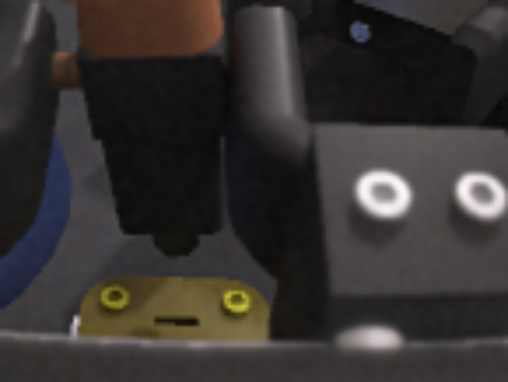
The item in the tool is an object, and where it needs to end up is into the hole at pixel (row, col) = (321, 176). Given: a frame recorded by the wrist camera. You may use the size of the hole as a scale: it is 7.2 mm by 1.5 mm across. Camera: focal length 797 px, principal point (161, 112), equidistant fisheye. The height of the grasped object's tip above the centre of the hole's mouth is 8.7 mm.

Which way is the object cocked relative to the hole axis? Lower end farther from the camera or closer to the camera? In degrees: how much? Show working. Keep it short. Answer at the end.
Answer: If it were straight, the object would be seen about 40° from end-on
It's seen about 33° from end-on
Its rear end leans 40 - 33 = 7° closer to the camera, so its lower end points farther from the camera
Answer: Farther, 7°
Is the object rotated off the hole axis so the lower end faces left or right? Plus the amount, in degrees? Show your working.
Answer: Lower end at (177, 254)
30 mm back along its center line: (161, 125)
If it were straight, that would be at (183, 105)
The difference has a component of 20.6 px left
At about 7.8 px/mm, that's 20.6 / 7.8 = 2.6 mm
Its rear end leans asin(2.6 / 30) = 5° that way, so its lower end points right
Answer: Right, 5°
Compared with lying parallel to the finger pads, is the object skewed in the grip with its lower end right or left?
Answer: Right
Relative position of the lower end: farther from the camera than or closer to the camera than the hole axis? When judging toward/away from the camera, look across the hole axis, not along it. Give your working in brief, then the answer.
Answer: Lower end at (177, 254), hole at (176, 321)
Gap along the axis ≈ 8.7 mm
Pushed straight in, it lands at (176, 288)
Its miss has a component of 32.4 px farther from the camera
Scale that way ≈ 4.96 px/mm
Offset = 32.4 / 4.96 = 6.5 mm
Answer: Farther
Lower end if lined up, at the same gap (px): (177, 288)
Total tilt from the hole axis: 9°
